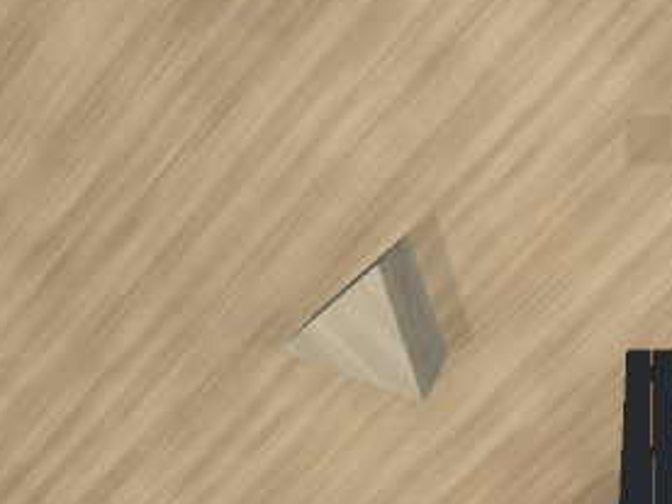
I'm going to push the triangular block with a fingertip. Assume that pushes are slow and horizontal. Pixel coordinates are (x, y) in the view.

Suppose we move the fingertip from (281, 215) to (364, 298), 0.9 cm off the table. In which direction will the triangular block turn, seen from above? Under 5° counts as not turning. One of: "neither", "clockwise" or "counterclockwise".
neither
